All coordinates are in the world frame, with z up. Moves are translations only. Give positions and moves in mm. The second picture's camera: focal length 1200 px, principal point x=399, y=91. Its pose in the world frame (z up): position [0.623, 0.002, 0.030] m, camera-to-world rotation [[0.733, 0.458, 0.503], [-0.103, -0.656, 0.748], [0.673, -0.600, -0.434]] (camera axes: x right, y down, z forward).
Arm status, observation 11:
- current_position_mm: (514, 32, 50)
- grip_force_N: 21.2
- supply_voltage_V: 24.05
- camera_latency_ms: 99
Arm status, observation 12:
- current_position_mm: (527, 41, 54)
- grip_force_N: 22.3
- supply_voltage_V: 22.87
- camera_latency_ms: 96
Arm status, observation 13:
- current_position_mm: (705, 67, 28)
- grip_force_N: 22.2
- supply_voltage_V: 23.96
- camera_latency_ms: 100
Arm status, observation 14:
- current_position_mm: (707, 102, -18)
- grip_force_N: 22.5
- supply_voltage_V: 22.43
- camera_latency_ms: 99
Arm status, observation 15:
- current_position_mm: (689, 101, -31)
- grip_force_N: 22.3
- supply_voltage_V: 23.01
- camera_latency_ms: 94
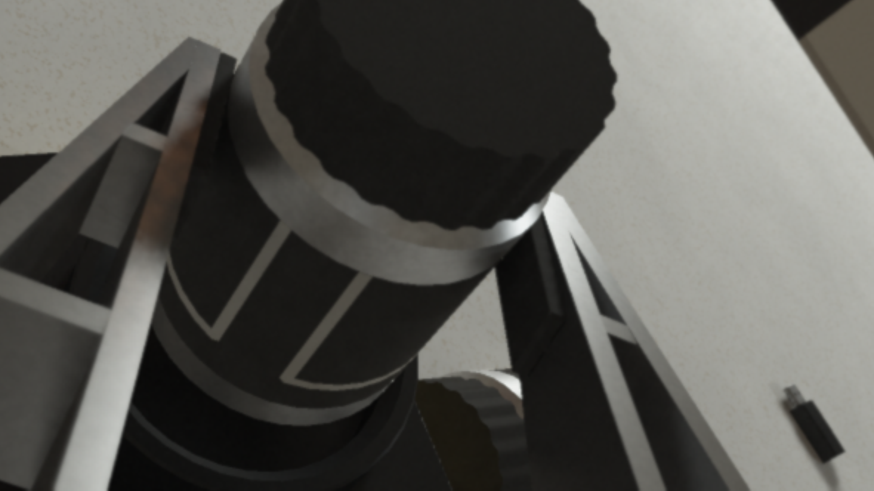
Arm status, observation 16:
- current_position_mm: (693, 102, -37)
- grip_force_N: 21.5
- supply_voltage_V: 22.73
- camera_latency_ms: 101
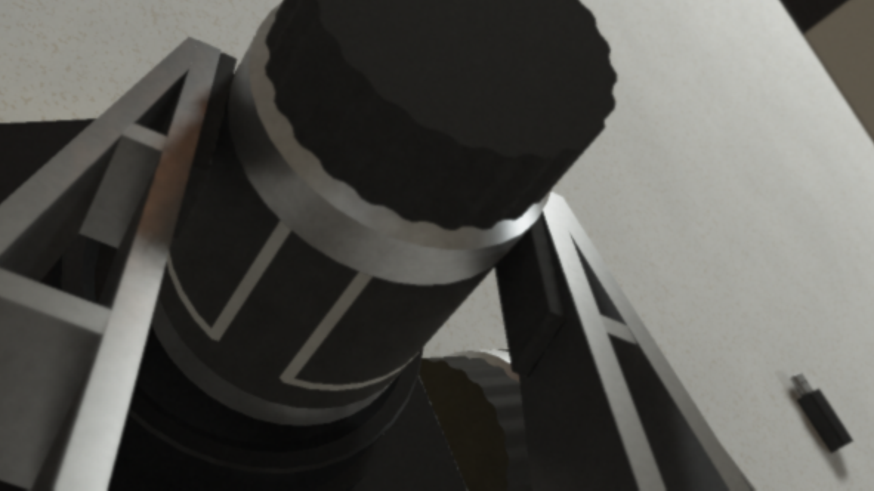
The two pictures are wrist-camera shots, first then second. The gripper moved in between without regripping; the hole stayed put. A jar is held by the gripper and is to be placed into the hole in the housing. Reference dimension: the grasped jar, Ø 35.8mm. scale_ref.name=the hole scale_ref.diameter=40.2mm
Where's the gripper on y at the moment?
102
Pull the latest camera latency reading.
101 ms
